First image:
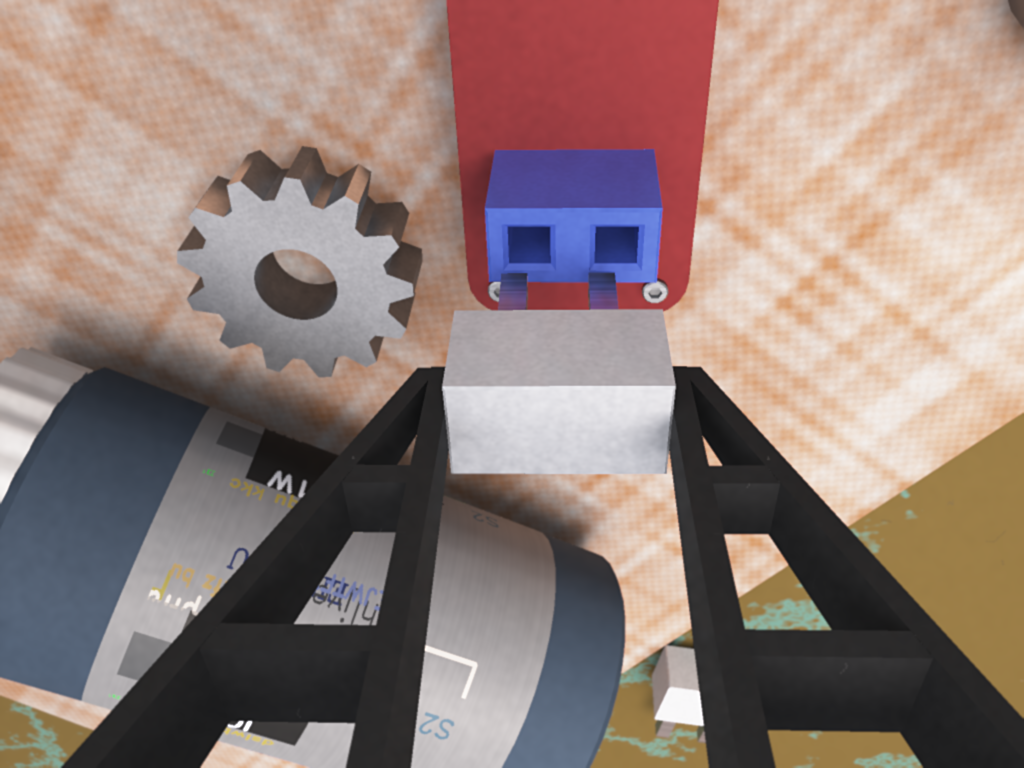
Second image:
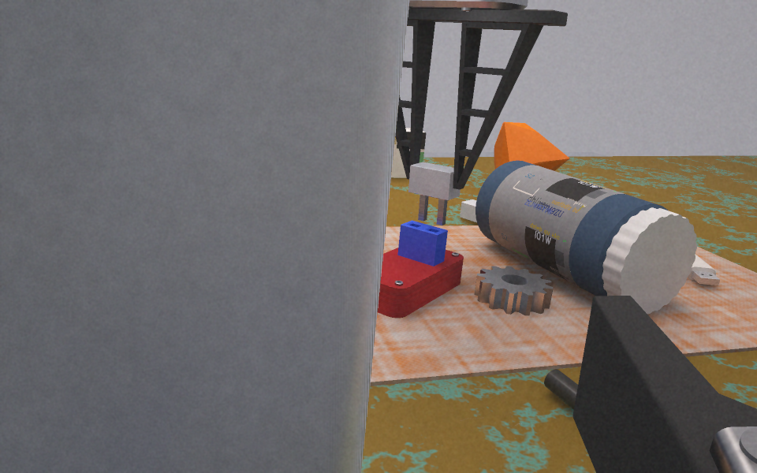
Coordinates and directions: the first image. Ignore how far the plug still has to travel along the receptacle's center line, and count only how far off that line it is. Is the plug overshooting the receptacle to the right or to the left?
left
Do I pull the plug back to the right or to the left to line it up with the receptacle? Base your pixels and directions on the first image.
right
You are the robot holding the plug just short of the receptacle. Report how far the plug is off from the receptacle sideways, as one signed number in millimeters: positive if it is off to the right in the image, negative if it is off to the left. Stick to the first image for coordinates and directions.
-1.9 mm
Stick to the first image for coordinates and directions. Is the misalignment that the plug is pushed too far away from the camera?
Yes
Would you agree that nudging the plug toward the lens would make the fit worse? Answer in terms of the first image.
No
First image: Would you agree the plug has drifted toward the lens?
No
